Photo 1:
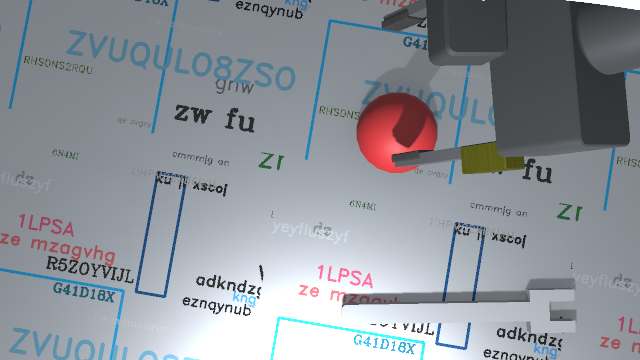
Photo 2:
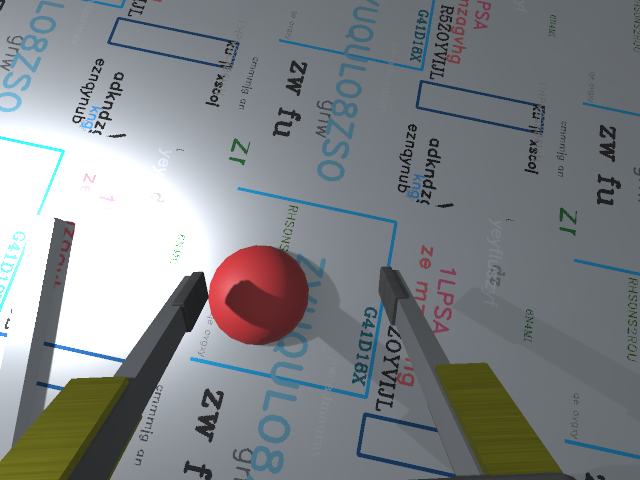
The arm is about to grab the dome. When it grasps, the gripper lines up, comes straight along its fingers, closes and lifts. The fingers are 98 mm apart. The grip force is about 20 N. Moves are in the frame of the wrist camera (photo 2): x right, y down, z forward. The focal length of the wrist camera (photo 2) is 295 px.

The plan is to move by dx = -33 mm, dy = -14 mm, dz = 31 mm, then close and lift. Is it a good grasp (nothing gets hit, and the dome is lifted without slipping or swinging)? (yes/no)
no

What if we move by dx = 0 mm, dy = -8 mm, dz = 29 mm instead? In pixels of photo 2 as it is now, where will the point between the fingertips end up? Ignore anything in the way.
(297, 263)
